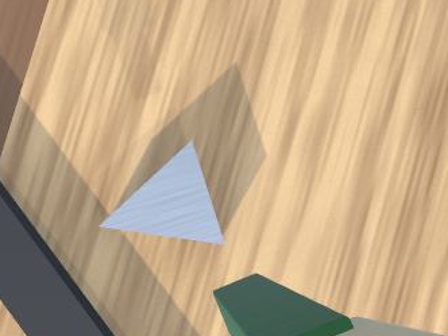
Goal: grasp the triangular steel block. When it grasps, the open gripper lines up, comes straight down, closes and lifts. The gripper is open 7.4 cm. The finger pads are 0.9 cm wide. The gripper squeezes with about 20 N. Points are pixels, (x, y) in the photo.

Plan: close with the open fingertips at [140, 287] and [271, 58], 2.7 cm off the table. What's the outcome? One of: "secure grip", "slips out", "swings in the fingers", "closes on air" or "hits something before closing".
closes on air
